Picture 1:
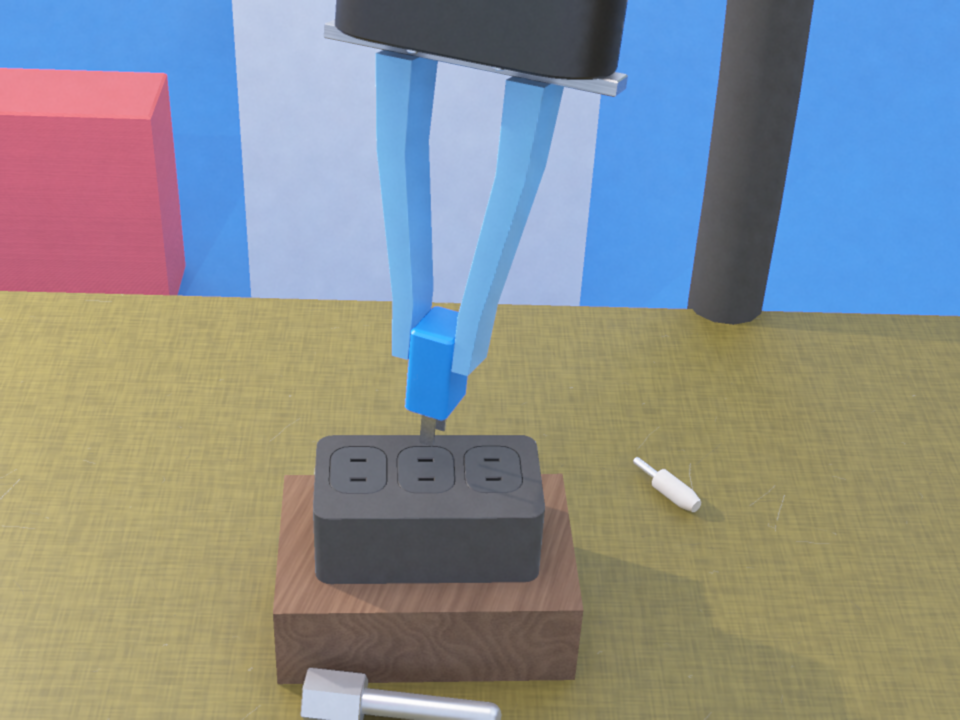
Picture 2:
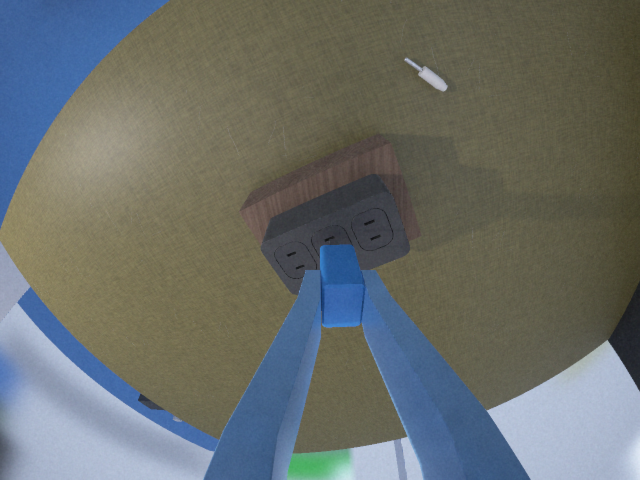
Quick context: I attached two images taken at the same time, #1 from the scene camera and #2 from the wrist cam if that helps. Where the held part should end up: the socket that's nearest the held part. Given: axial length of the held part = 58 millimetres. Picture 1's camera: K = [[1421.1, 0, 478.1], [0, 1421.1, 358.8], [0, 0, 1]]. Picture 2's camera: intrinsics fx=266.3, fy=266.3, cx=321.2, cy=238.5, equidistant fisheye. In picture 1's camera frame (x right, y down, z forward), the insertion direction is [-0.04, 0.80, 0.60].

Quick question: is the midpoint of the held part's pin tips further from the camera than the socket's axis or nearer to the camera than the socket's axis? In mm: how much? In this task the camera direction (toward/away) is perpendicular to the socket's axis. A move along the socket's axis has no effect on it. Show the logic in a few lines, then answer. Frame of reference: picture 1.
Picture 1: leading end at [432, 436], socket at [425, 469]
Picture 2: leading end at [334, 248], socket at [333, 246]
Let g be the gap along the axis, d the offset away from picture 1's camera, and s the offset to the right in picture 1
s ≈ 2.5 mm
In picture 1 it looks 14.1 mm out along the axis: 0.75 g + 0.66 d = 14.1
In picture 2 it looks 1.6 mm out along the axis: 0.54 g - 0.8 d - 0.25 s = 1.6
Solving: g = 13.3 mm, d = 6.2 mm
=> 6.2 mm further
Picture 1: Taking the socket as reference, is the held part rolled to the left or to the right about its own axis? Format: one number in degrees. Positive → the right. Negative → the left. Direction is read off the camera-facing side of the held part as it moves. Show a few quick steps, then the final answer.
Across its leading end, its midline runs from [425, 434] to [439, 438]
Matched to the socket, that would run from [425, 436] to [439, 437]
So it's rolled about 25° to the left
=> -25
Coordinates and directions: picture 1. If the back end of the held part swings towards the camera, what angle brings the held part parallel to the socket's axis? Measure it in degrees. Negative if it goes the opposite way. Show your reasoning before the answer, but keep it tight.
If it were straight, the held part would be seen about 50° from end-on
It's seen about 55° from end-on
Its back end leans 55 - 50 = 5° further from the camera, so its leading end points nearer to the camera
=> +5
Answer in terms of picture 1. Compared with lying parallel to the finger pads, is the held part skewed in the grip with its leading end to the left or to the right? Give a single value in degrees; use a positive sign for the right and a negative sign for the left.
-2
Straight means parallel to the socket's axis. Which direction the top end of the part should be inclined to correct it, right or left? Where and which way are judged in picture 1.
It should be inclined to the left.
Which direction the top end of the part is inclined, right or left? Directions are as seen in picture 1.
It is inclined to the right.
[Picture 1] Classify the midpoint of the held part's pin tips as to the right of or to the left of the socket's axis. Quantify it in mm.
2.5 mm right
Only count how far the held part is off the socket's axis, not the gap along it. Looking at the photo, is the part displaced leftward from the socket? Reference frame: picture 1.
No
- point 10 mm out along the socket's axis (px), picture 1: [426, 451]
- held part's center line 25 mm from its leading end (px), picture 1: [436, 388]
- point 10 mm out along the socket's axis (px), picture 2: [334, 254]
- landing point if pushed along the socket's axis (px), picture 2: [333, 238]
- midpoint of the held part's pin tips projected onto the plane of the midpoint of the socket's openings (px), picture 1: [431, 460]
